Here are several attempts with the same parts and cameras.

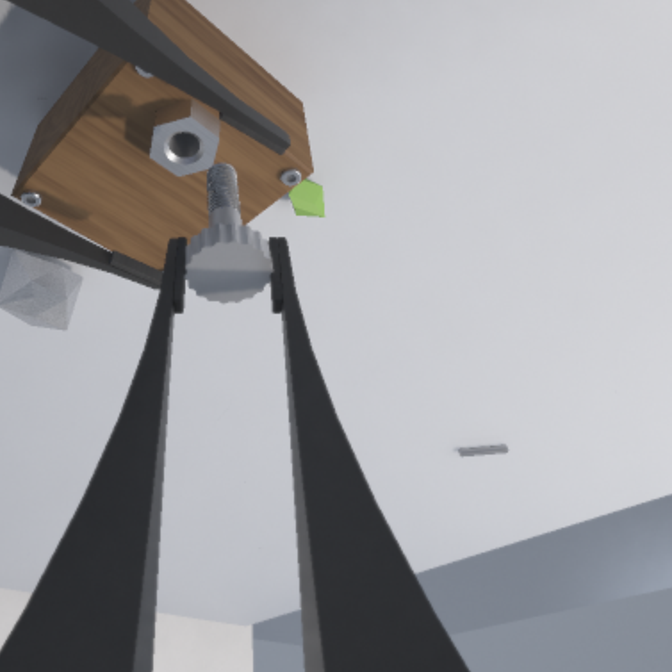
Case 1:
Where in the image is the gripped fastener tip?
(221, 174)
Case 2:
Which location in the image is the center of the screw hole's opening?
(184, 148)
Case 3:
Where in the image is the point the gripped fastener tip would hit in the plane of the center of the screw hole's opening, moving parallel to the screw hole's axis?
(221, 125)
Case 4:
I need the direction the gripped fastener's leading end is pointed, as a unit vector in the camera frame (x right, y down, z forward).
[-0.04, -0.69, 0.72]

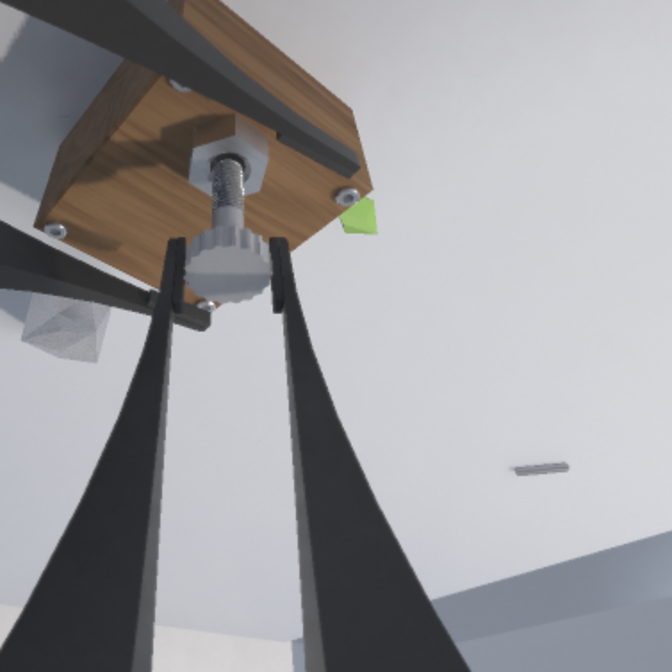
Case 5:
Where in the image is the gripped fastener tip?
(227, 170)
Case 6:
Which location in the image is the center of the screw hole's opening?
(227, 170)
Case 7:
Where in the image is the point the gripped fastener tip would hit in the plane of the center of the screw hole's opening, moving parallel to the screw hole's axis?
(227, 170)
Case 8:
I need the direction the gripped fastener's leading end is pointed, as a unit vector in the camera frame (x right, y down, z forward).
[0.01, -0.73, 0.68]

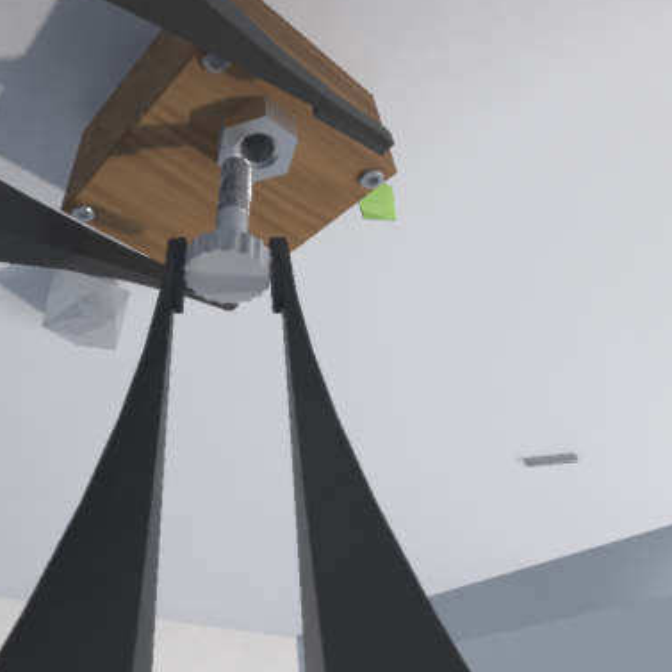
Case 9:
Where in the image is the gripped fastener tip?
(237, 167)
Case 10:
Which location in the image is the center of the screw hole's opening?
(257, 151)
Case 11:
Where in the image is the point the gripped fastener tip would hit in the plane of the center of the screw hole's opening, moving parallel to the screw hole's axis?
(236, 152)
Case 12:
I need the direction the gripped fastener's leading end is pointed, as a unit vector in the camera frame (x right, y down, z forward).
[0.08, -0.76, 0.64]

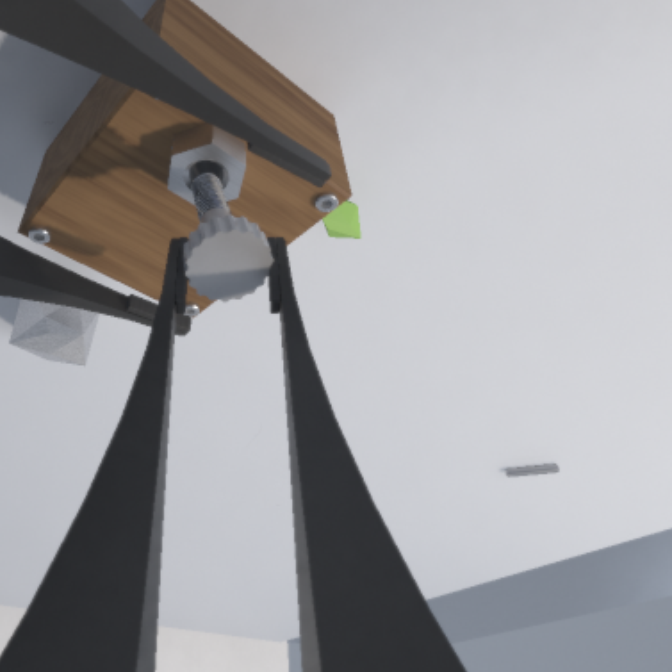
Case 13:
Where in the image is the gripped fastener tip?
(206, 185)
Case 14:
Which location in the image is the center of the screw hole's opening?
(206, 177)
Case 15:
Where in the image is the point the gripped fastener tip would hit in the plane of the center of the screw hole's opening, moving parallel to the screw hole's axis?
(206, 183)
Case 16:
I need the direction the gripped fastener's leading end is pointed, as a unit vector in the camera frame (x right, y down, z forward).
[-0.16, -0.58, 0.80]
